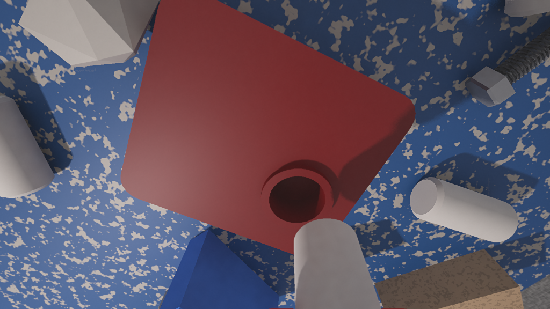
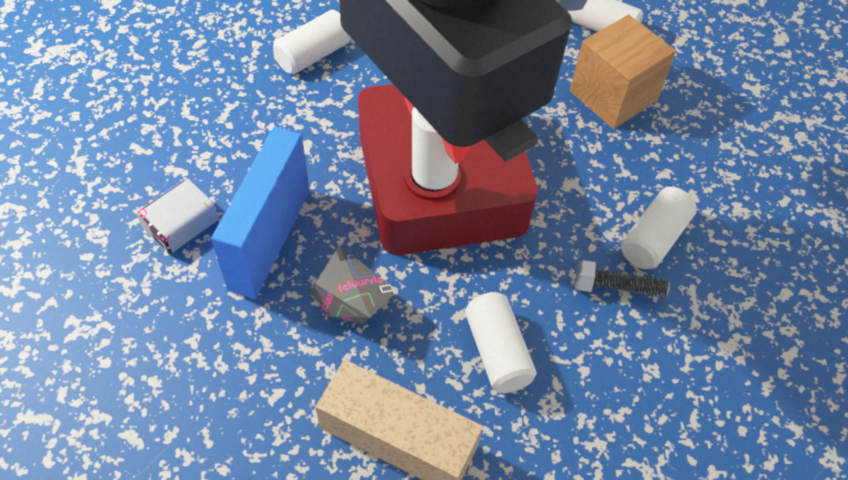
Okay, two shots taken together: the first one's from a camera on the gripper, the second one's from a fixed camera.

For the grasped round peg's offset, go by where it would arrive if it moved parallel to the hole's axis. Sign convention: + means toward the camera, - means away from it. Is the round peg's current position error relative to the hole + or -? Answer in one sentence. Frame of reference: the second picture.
The error is +.
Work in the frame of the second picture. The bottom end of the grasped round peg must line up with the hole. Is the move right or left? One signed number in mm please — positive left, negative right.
1.1
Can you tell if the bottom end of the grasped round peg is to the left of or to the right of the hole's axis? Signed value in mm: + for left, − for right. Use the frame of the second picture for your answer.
-1.1
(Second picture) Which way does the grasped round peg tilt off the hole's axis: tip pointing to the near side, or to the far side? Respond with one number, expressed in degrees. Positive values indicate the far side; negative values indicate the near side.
-1
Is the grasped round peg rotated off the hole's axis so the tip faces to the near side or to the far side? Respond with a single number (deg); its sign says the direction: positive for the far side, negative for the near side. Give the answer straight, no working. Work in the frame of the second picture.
-1
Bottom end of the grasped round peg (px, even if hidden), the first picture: (324, 239)
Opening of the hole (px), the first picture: (297, 200)
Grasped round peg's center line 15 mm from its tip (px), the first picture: (330, 274)
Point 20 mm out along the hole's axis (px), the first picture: (300, 235)
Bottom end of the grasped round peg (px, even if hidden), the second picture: (434, 173)
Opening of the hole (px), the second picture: (432, 174)
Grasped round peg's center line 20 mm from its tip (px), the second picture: (435, 148)
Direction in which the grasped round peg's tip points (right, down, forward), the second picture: [-0.01, 0.56, 0.83]
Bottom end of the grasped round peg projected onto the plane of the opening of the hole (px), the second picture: (433, 191)
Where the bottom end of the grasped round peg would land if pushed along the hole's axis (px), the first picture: (319, 213)
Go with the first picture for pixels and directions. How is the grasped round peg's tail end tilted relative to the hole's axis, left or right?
Left
